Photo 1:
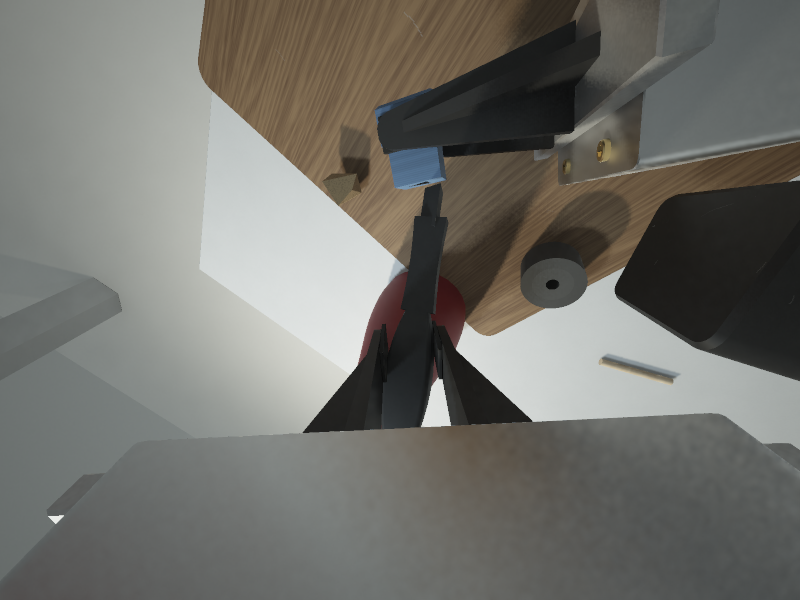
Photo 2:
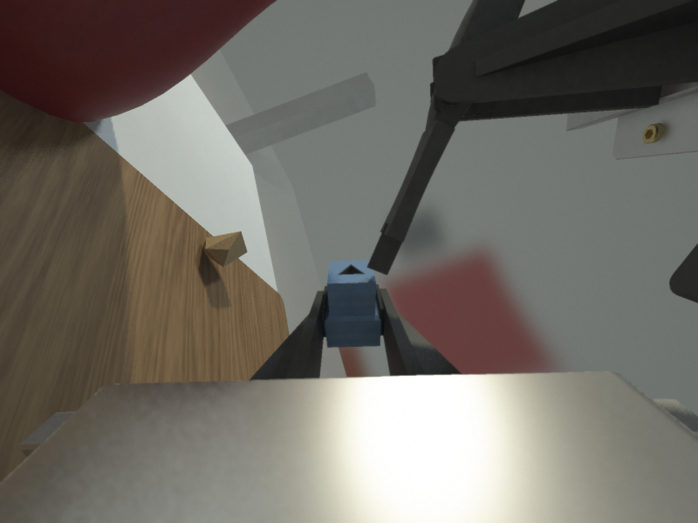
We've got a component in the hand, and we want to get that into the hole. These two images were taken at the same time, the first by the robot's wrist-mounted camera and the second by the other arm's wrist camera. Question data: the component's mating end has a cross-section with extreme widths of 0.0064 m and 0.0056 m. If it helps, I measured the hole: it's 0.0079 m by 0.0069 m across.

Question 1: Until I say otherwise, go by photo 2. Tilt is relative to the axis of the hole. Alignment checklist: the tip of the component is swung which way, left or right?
left

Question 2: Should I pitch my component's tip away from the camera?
Yes.

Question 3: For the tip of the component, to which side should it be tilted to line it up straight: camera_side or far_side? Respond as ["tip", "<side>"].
["tip", "far_side"]

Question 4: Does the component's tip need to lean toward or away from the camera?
It needs to lean away from the camera.

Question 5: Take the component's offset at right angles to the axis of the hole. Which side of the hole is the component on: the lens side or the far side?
the lens side

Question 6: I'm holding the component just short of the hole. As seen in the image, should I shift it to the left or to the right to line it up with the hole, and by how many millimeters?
To the left, 7.6 mm

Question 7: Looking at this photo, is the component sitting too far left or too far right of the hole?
It's sitting too far right.
